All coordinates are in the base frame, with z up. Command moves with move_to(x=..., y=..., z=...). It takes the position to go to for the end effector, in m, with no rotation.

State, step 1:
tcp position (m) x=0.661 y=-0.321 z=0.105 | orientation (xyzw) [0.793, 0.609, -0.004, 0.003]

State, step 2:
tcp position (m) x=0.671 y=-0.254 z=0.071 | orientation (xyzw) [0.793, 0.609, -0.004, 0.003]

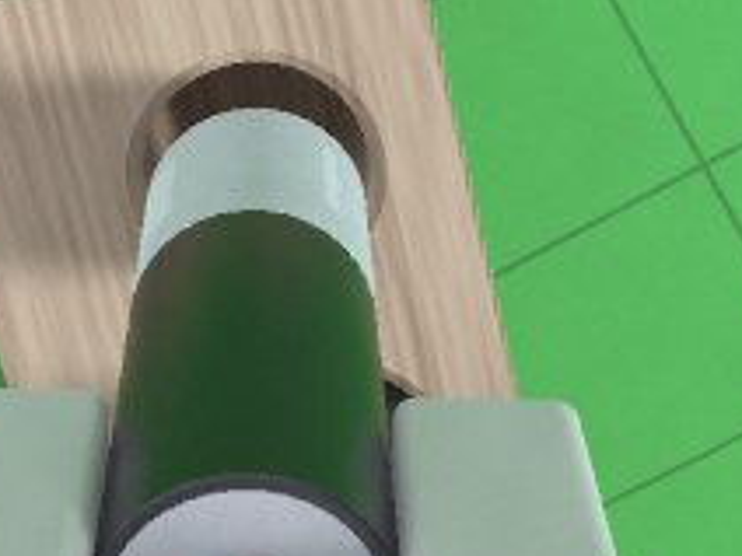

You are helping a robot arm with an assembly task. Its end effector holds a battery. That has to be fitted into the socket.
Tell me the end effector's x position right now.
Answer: 0.671
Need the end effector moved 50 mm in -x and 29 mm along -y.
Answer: move_to(x=0.621, y=-0.283, z=0.071)
